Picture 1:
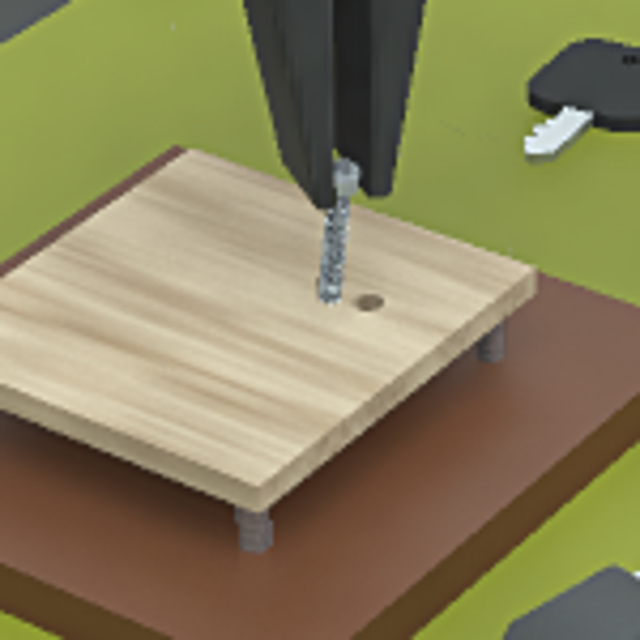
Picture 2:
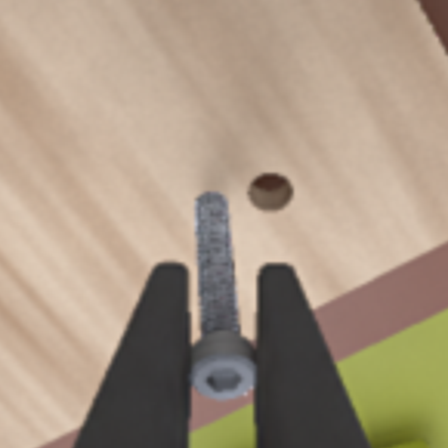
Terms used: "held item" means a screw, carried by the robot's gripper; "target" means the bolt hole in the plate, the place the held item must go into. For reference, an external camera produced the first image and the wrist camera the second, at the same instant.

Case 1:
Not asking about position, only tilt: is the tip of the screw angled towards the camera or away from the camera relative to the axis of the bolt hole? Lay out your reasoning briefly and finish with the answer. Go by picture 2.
If it were straight, the screw would be seen about 30° from end-on
It's seen about 38° from end-on
Its rear end leans 38 - 30 = 8° away from the camera, so its tip points towards the camera
Final answer: Towards
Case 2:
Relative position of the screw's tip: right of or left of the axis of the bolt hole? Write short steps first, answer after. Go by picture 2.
Tip at [211, 203], bolt hole at [270, 192]
Gap along the axis ≈ 2.6 mm
Pushed straight in, it lands at [211, 192]
Its miss has a component of 59.1 px left
Scale that way ≈ 8.77 px/mm
Offset = 59.1 / 8.77 = 6.7 mm
Final answer: Left
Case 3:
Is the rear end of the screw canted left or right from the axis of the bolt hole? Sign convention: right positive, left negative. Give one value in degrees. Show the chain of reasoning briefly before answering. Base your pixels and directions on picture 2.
Tip at [211, 203]
20 mm back along its center line: [220, 331]
If it were straight, that would be at [207, 309]
The difference has a component of 11.6 px right
At about 10.48 px/mm, that's 11.6 / 10.48 = 1.1 mm
Its rear end leans asin(1.1 / 20) = 3° that way, so its tip points left
Final answer: 3
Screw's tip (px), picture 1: [329, 297]
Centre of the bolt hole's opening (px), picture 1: [368, 302]
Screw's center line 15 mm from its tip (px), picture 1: [336, 224]
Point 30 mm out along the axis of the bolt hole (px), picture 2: [282, 359]
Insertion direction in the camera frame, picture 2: [0.01, -0.51, 0.86]
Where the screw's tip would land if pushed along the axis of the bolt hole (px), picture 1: [329, 311]
